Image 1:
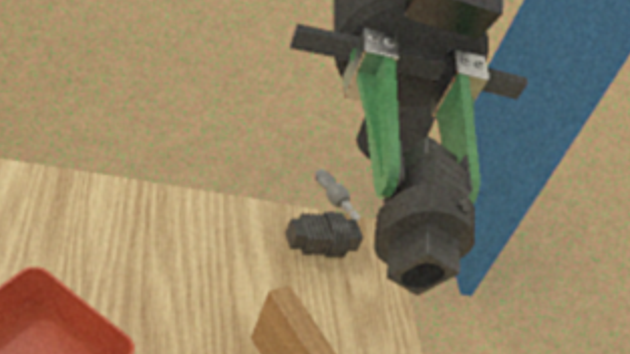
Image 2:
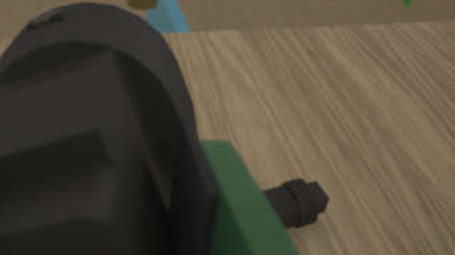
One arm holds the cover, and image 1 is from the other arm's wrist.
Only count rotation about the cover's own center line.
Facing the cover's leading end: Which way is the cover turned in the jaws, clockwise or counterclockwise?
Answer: clockwise
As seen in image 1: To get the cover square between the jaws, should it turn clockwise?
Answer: no
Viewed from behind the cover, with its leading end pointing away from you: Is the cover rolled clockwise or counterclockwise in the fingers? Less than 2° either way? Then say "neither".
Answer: counterclockwise
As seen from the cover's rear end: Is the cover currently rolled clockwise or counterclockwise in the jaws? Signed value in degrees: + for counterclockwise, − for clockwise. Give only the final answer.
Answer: 23
